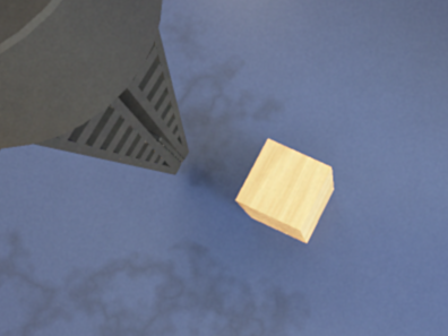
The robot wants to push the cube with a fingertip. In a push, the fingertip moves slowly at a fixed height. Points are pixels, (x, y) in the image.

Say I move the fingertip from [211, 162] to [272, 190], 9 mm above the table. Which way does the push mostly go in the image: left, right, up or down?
right

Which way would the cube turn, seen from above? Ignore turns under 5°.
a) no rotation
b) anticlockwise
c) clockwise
a
